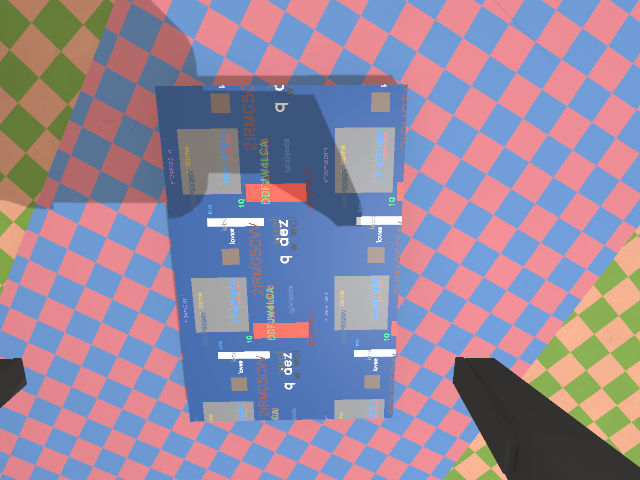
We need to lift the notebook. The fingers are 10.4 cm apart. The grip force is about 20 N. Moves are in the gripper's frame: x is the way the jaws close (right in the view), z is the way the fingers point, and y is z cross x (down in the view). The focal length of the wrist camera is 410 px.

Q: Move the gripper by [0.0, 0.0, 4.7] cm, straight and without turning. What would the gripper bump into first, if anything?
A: Nothing

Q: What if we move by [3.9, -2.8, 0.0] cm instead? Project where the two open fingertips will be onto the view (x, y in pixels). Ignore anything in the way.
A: [177, 259] and [630, 260]

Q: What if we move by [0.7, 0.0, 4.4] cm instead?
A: [132, 297] and [430, 298]

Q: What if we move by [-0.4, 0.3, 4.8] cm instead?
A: [106, 300] and [396, 300]

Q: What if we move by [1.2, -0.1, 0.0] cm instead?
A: [76, 366] and [503, 365]
